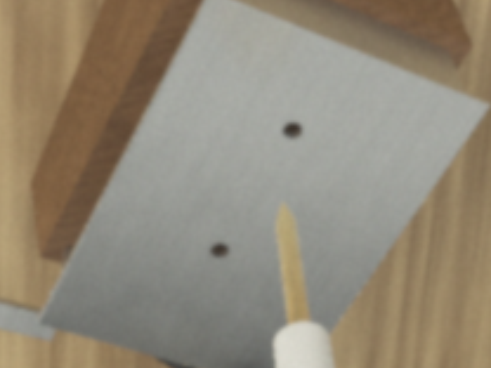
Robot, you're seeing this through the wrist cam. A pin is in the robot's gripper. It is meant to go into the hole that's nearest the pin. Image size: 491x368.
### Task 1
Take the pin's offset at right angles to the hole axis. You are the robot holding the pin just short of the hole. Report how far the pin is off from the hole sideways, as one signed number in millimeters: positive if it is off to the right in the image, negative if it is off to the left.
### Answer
-3.7 mm

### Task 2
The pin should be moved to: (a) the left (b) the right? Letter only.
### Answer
b

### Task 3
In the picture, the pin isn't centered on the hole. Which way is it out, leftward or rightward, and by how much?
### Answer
Leftward, 3.7 mm

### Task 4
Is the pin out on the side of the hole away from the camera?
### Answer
No

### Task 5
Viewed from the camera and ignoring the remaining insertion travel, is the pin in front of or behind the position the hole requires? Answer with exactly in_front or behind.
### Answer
in_front

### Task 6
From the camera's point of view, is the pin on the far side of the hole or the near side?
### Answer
The near side
